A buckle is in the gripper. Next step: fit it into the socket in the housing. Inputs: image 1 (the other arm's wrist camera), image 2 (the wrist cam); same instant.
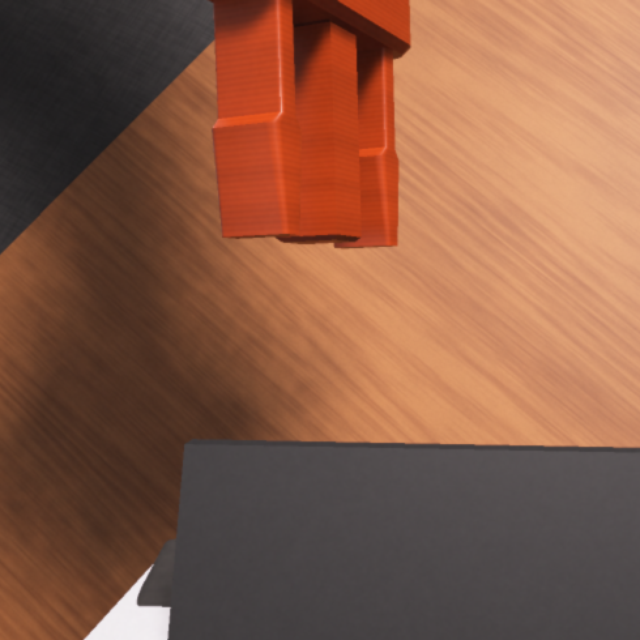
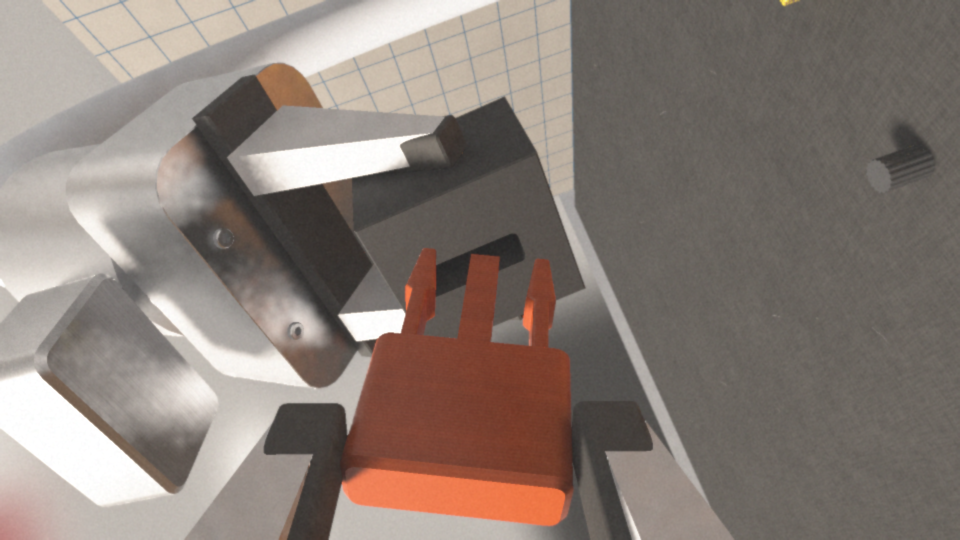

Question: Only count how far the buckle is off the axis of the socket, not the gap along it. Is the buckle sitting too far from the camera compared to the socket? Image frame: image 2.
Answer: No
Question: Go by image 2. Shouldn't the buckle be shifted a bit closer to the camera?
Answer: No
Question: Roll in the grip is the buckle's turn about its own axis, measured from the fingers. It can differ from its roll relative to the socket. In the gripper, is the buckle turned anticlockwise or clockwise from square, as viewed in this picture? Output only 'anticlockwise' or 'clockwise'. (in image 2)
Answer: clockwise
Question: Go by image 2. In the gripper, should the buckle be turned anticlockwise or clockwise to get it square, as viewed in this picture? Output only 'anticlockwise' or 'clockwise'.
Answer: anticlockwise
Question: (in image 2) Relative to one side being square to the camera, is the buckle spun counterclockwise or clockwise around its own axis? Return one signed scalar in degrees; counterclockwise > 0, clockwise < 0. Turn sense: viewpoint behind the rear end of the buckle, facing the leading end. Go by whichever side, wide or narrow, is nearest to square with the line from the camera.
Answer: +2.8
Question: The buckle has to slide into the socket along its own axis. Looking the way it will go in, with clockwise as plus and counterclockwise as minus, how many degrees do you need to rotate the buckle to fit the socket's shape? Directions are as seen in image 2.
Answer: -23.6°
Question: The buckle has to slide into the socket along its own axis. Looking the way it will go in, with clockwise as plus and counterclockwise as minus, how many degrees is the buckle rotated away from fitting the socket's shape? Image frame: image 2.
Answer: +23.6°
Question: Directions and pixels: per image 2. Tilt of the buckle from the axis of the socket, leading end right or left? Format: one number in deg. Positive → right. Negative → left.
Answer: +15.6
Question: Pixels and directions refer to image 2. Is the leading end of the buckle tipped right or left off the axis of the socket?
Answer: Right
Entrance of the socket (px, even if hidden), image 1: (456, 462)
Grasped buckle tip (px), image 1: (318, 242)
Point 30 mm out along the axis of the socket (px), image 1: (462, 164)
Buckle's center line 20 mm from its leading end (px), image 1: (312, 47)
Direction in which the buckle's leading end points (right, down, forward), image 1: [0.02, 1.00, 0.06]
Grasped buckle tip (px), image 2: (484, 270)
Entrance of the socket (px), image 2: (468, 267)
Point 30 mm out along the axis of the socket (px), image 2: (495, 360)
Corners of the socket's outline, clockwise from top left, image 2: (408, 276), (516, 231), (527, 258), (423, 302)
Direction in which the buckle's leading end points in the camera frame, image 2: [0.09, -0.62, 0.78]
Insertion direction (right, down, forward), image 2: [-0.18, -0.57, 0.80]
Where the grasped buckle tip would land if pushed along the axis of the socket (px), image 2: (464, 206)
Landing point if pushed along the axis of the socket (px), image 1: (306, 463)
